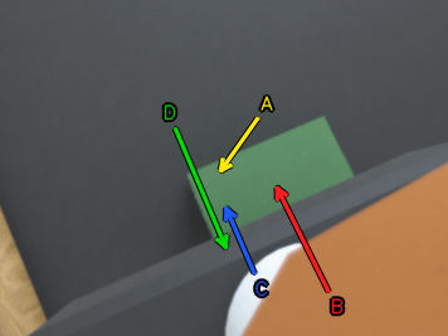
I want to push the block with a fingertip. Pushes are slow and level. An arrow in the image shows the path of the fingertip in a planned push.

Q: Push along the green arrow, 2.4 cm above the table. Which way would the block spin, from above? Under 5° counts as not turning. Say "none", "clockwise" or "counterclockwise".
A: counterclockwise
